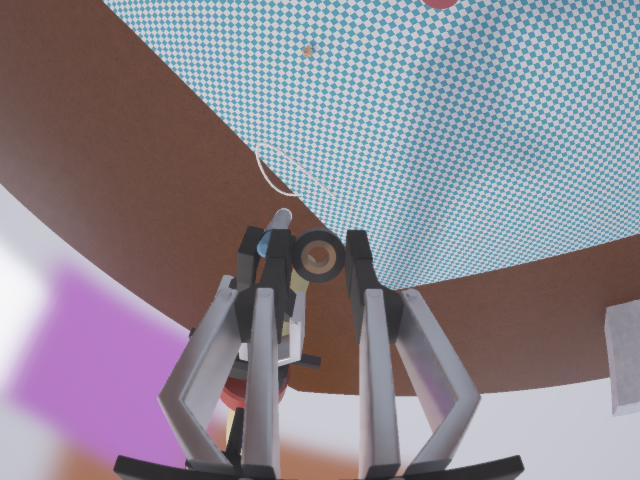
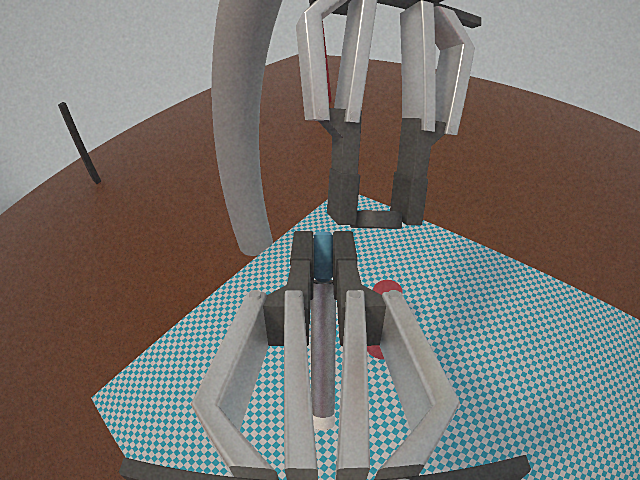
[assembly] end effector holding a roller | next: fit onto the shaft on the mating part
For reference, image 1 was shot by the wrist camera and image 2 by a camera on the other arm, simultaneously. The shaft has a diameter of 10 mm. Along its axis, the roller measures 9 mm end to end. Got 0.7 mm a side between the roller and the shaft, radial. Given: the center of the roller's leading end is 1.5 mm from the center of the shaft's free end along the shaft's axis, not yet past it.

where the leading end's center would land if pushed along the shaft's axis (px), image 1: x=318, y=251
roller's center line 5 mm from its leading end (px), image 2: x=376, y=219
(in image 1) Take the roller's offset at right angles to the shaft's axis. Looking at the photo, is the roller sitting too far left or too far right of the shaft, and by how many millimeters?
Too far right, 28 mm
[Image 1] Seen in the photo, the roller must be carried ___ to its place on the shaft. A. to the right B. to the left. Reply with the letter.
B
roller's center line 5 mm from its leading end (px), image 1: x=318, y=255
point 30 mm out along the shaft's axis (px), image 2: x=323, y=174
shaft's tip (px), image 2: x=323, y=231
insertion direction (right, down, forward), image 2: [0.00, 1.00, 0.04]
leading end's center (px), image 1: x=318, y=252
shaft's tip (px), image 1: x=265, y=249
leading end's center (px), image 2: x=375, y=228
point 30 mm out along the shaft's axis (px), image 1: x=256, y=266
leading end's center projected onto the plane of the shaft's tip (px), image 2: x=375, y=231
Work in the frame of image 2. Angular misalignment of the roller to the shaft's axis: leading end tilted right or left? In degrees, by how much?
1° left
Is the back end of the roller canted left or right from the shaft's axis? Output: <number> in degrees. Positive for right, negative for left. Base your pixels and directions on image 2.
+1
